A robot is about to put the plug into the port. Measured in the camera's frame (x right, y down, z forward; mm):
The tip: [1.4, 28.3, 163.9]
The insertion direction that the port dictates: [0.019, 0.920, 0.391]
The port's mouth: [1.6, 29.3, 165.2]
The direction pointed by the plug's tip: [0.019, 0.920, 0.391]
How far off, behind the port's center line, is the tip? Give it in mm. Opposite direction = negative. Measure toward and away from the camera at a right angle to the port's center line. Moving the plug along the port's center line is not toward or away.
-0.8

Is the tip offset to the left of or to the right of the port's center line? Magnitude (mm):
0.3 mm left

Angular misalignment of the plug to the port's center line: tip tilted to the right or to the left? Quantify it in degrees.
0 degrees
